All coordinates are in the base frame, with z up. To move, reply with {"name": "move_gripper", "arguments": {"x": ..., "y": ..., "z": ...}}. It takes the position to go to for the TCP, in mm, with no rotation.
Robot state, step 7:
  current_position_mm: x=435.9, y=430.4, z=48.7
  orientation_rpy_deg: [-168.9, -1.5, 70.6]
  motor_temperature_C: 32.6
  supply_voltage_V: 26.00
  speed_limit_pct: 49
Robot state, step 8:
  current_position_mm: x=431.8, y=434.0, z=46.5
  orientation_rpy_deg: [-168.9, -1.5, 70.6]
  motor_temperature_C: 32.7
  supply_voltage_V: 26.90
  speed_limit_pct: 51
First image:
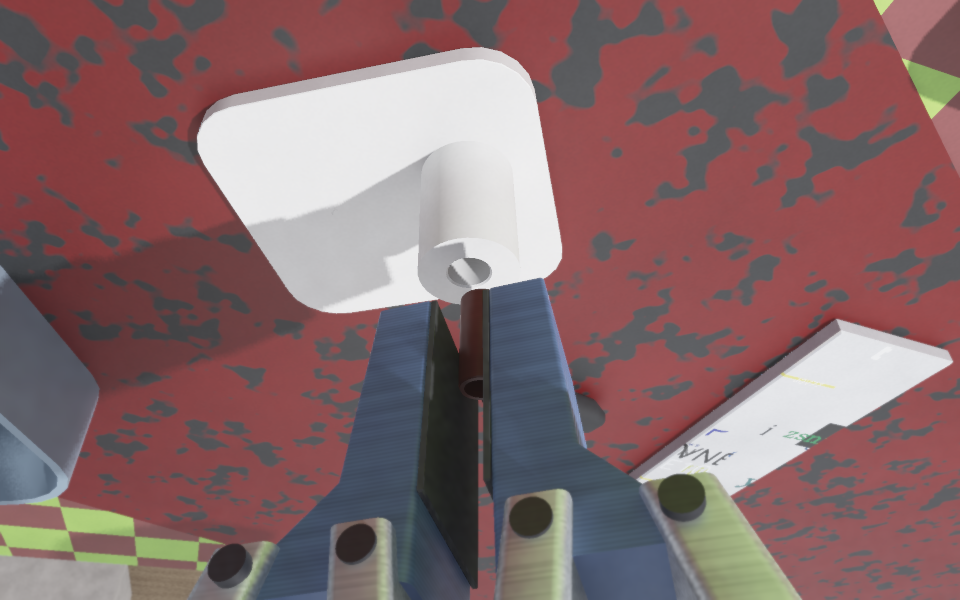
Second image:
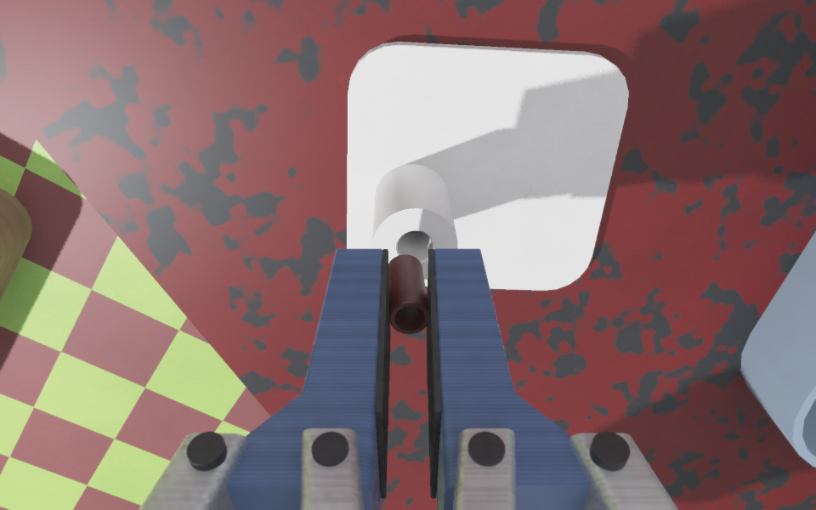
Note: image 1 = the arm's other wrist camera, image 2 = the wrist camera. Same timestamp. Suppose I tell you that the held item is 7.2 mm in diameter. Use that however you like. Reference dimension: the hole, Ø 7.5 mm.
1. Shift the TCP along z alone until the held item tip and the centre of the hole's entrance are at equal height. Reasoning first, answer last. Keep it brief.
Now at x=431.8, y=434.0, z=46.5
Move by x=0.0, y=0.0, z=-7.8
x: 431.8 + 0.0 = 431.8
y: 434.0 + 0.0 = 434.0
z: 46.5 - 7.8 = 38.7
Final answer: {"name": "move_gripper", "arguments": {"x": 431.8, "y": 434.0, "z": 38.7}}

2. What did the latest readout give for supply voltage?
26.90 V
